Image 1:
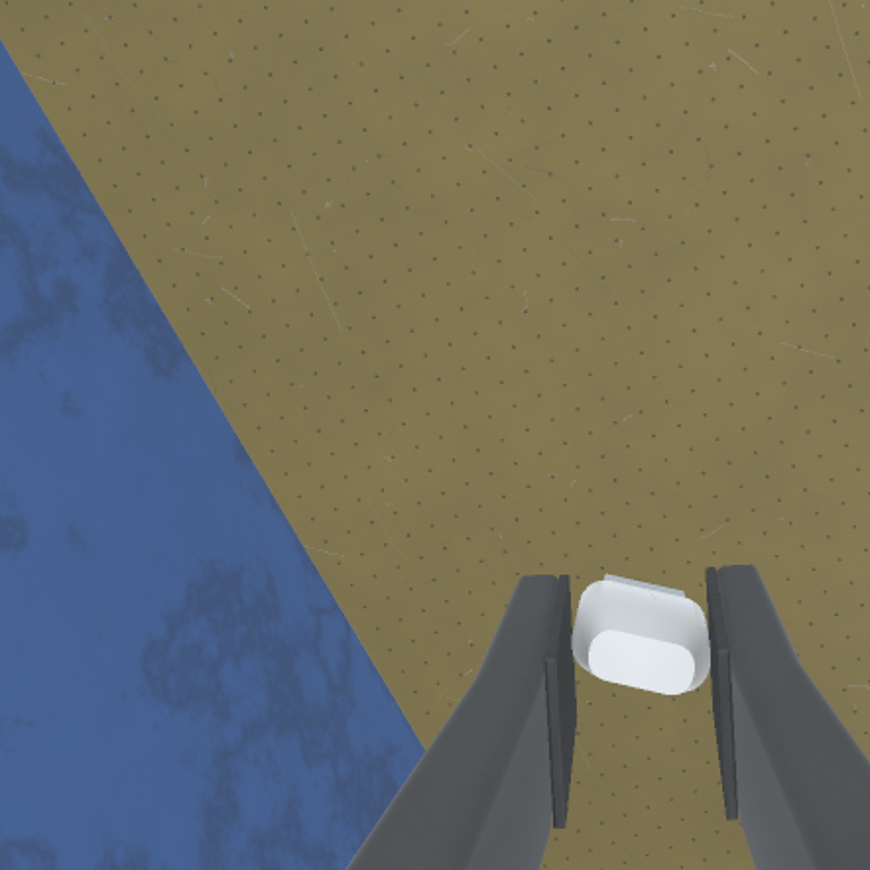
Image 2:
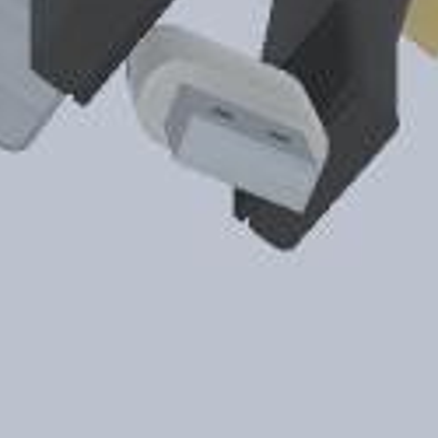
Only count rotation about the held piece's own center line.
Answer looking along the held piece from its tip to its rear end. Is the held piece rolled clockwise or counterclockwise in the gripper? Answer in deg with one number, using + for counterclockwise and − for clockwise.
15
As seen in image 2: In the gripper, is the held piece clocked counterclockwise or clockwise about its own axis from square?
counterclockwise
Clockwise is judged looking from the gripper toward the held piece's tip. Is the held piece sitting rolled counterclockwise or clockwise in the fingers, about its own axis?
clockwise
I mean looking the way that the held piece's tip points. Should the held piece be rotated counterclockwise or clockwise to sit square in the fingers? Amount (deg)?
counterclockwise, 15°
